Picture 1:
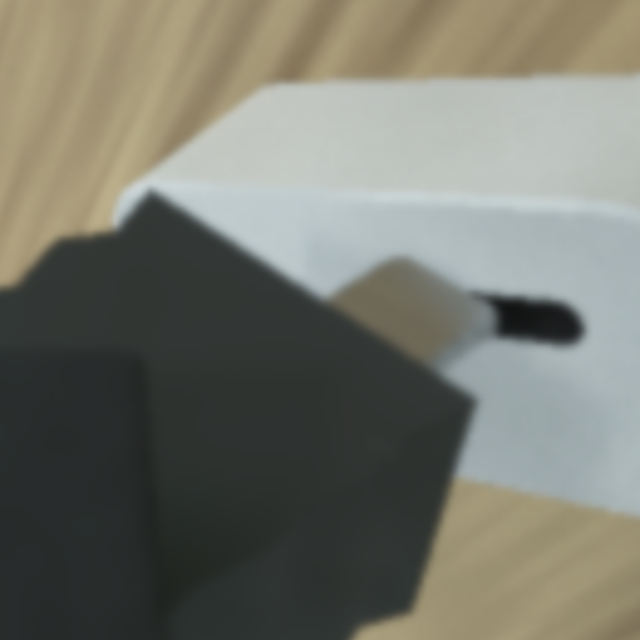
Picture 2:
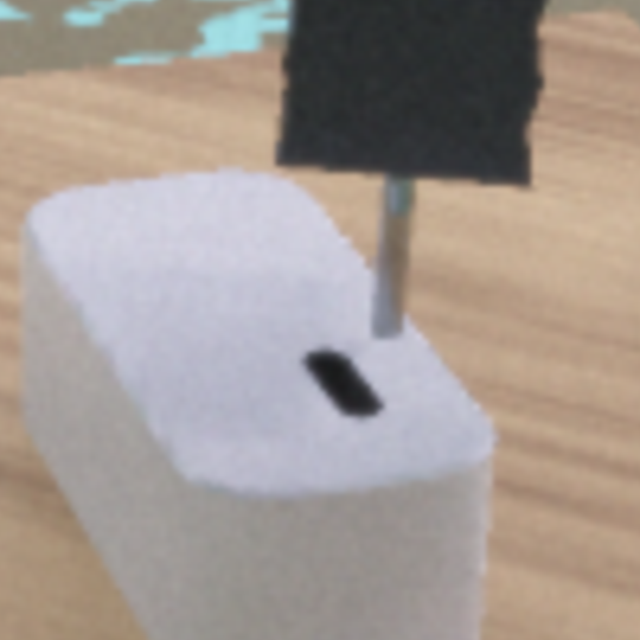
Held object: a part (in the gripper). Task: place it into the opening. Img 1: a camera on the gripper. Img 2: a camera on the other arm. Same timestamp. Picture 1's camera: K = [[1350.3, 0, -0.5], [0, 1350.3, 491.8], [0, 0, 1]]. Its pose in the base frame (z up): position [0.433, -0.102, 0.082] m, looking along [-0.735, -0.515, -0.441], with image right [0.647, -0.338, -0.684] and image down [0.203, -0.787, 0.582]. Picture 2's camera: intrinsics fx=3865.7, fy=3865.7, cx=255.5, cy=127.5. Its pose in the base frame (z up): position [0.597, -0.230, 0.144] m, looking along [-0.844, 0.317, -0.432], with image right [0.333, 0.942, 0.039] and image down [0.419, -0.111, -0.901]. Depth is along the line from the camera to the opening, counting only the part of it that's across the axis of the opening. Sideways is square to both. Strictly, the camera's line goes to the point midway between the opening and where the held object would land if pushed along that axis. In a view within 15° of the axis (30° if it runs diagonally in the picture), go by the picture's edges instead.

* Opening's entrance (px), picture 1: [509, 317]
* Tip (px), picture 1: [445, 292]
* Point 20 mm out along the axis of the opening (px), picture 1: [314, 515]
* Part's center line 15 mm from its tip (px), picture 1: [263, 412]
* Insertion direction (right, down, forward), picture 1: [0.68, -0.58, 0.44]
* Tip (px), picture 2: [386, 320]
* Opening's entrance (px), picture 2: [342, 383]
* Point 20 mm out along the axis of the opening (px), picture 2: [357, 109]
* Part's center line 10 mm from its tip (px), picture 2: [399, 177]
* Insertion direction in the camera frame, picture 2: [-0.04, 0.90, 0.43]
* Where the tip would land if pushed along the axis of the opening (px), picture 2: [384, 364]
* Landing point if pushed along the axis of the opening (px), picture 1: [475, 263]

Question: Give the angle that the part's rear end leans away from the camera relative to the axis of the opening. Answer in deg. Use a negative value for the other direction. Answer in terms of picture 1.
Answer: +1.7

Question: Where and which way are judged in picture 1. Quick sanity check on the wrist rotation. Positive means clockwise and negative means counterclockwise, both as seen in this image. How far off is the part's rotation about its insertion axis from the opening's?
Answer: 22.4°

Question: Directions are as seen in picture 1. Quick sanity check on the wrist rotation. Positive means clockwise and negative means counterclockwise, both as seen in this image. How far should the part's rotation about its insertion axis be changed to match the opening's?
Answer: -22.4°

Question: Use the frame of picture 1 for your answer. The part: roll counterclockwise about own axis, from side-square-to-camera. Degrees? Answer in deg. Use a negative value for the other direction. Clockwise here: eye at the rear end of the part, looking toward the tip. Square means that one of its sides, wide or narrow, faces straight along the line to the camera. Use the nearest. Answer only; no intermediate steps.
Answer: +32.4

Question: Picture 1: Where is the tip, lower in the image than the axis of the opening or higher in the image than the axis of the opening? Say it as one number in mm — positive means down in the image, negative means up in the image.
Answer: -3.7

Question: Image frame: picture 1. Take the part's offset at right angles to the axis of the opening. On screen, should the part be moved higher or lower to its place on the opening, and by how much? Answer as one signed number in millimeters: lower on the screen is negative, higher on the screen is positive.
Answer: -3.7 mm

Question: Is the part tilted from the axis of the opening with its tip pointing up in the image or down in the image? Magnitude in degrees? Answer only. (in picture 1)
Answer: Down, 8.1°

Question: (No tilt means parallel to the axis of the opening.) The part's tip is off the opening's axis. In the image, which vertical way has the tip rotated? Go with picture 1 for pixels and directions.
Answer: Down

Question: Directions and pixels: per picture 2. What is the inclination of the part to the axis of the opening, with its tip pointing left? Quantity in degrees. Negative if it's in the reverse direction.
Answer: +1.6
